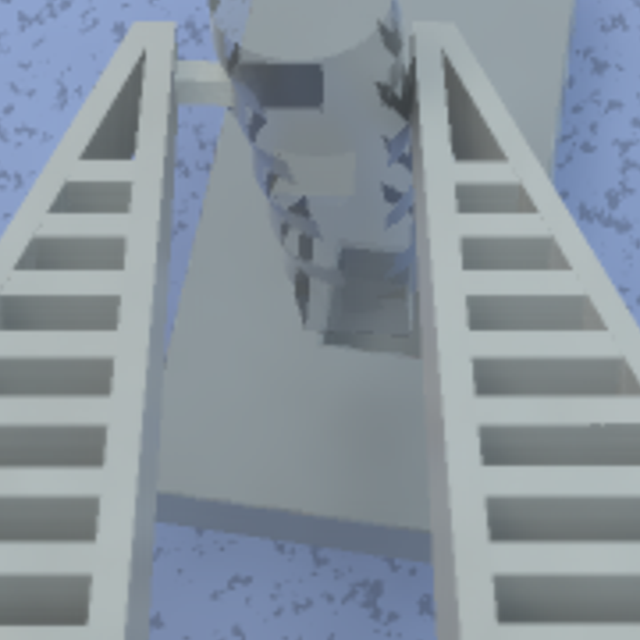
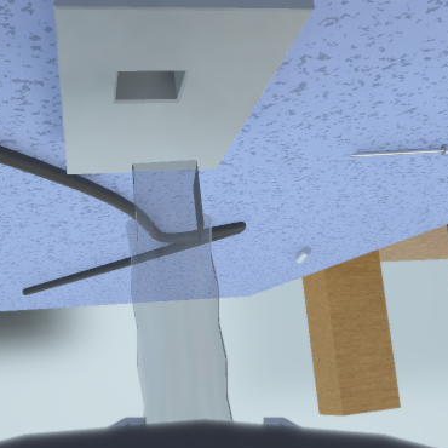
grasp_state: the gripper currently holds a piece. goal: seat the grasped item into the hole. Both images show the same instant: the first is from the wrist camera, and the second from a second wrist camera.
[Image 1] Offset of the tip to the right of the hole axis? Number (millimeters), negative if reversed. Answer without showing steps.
-2.4
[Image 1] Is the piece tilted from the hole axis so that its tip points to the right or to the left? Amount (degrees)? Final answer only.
1° right
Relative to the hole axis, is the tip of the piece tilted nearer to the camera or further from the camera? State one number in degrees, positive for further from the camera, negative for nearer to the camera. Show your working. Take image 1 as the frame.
Tip at x=363, y=284
50 mm back along its center line: x=323, y=101
If it were straight, that would be at x=325, y=51
The difference has a component of 47.9 px nearer to the camera
At about 9.17 px/mm, that's 47.9 / 9.17 = 5.2 mm
Its rear end leans asin(5.2 / 50) = 6° that way, so its tip points further from the camera
Answer: 6
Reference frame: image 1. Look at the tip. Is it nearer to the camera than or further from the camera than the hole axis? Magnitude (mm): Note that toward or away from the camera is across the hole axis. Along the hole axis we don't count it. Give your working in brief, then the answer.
Image 1: tip at x=363, y=284, hole at x=385, y=299
Image 2: tip at x=163, y=174, hole at x=149, y=87
Let g be the gap along the axis, d the offset away from image 1's camera, and s the offset to the right in image 1
s ≈ -2.4 mm
In image 1 it looks 2.0 mm out along the axis: 0.43 g + 0.9 d + 0.01 s = 2.0
In image 2 it looks 16.3 mm out along the axis: 0.9 g + 0.42 d + 0.07 s = 16.3
Solving: g = 22.2 mm, d = -8.4 mm
Answer: 8.4 mm nearer
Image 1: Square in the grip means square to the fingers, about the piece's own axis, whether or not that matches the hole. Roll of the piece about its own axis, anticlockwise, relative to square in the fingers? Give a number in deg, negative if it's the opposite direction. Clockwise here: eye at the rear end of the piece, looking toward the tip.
-5
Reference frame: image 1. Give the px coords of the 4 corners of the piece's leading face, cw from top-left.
x=317, y=235, x=416, y=239, x=410, y=335, x=309, y=330
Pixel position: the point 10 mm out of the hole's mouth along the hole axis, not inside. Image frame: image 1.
x=380, y=264
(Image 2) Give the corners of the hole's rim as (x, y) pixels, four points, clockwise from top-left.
x=118, y=72, x=186, y=72, x=177, y=101, x=115, y=102
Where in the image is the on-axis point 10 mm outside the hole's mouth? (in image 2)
x=154, y=132
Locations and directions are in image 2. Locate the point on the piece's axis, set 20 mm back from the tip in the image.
x=173, y=272
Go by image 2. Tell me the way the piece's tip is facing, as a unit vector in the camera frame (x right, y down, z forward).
[-0.11, -0.97, 0.23]
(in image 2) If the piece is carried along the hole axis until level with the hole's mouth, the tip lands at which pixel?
x=153, y=68
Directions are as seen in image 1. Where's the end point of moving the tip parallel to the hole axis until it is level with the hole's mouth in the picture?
x=375, y=360
